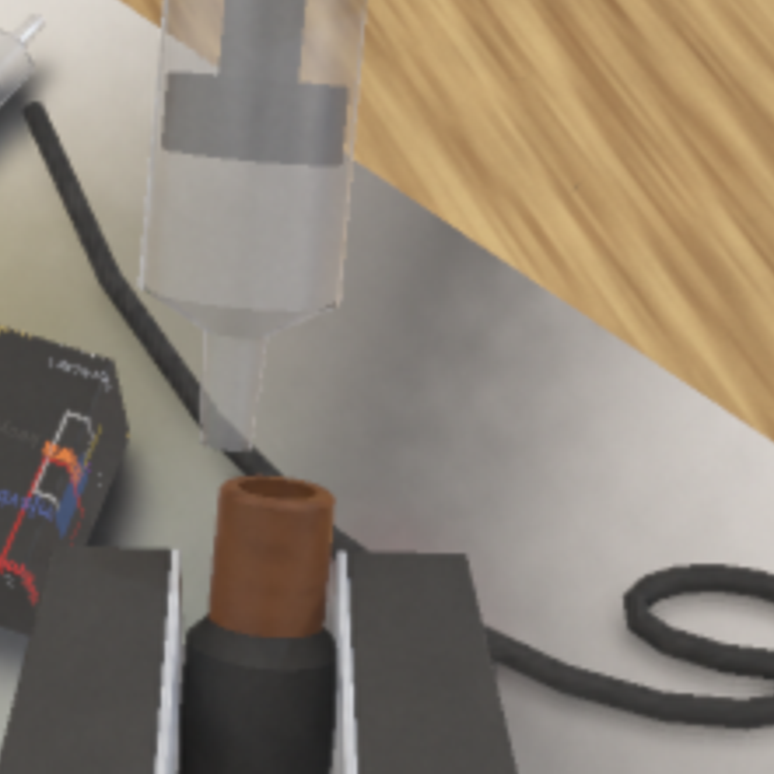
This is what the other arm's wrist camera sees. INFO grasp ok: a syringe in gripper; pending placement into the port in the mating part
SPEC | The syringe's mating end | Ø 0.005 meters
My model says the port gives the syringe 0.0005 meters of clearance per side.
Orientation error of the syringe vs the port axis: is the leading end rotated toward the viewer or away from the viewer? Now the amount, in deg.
0.0°

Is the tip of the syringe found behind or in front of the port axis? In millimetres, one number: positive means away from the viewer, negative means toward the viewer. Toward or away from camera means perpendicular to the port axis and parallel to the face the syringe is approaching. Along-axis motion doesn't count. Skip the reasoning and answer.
4.3

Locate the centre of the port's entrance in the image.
(277, 488)

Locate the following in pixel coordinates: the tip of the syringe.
(225, 445)

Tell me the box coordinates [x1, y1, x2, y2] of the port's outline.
[238, 478, 317, 499]

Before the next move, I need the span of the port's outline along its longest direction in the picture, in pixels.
80

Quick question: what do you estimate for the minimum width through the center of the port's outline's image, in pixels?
19

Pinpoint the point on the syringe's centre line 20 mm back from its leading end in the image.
(248, 188)

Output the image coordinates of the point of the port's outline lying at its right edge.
(317, 492)

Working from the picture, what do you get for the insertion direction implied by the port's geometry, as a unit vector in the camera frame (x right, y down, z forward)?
[-0.09, 1.00, 0.01]

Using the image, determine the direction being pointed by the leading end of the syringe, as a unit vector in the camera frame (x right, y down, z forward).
[-0.09, 1.00, 0.01]

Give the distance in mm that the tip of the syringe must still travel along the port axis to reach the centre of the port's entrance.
2.0 mm

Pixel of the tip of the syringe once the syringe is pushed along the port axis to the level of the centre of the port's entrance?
(223, 470)

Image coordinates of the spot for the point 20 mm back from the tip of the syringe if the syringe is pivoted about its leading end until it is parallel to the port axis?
(248, 188)
